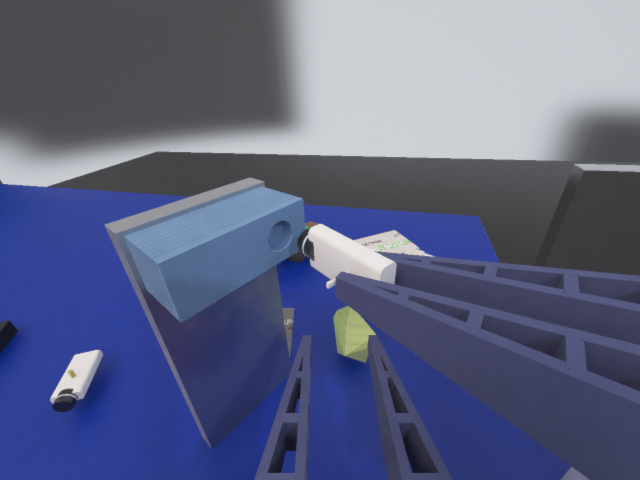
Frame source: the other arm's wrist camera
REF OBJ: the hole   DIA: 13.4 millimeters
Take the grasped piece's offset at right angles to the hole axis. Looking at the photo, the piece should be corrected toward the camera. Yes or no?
Yes

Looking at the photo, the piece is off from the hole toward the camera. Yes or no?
No

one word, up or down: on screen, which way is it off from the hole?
up

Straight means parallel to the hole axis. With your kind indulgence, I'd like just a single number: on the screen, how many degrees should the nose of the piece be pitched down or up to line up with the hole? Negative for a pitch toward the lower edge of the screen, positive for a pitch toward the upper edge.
-7°

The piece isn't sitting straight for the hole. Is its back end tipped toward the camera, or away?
Toward

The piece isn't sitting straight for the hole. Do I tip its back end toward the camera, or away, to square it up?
Away

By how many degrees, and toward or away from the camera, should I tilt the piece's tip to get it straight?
7 degrees, toward the camera.
